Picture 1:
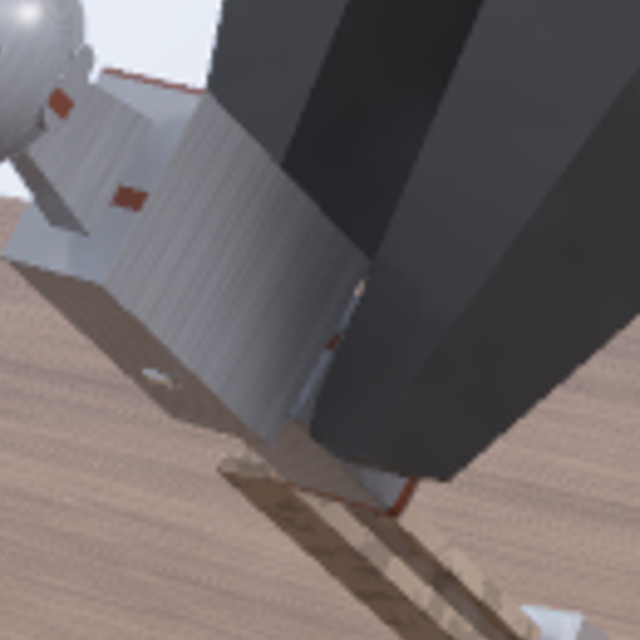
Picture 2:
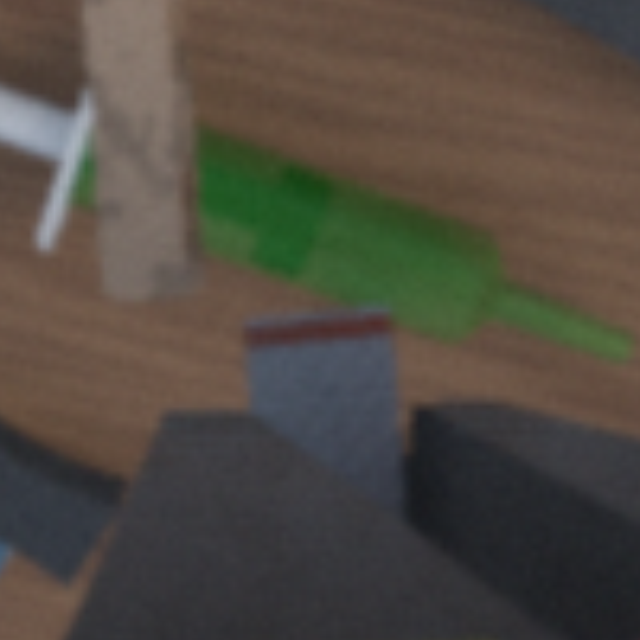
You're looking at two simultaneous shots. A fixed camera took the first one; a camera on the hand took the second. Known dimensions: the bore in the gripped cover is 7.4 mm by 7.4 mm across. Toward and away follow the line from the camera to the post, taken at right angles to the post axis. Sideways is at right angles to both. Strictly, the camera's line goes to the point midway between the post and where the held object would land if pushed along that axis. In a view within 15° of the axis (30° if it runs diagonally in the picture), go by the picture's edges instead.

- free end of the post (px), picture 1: (257, 435)
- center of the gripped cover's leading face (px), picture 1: (377, 446)
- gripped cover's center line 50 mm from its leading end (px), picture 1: (108, 180)
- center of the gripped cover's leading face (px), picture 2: (318, 313)
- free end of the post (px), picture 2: (155, 299)
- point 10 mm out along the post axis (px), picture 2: (162, 421)
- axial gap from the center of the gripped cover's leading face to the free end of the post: 2.1 mm
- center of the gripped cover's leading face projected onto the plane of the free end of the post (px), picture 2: (317, 287)
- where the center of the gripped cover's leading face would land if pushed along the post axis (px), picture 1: (387, 456)
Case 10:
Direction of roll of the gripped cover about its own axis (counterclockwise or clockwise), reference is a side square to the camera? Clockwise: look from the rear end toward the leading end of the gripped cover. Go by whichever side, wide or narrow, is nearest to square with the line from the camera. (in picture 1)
counterclockwise
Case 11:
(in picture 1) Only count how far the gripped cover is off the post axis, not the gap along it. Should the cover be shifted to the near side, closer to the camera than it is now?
No
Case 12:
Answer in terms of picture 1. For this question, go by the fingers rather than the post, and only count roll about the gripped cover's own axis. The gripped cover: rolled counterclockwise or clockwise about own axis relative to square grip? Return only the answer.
counterclockwise
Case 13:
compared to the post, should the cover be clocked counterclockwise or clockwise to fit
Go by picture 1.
counterclockwise
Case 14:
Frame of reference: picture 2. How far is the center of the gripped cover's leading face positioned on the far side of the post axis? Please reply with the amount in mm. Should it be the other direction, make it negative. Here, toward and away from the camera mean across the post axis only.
-2.4
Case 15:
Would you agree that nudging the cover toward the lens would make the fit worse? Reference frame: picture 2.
Yes
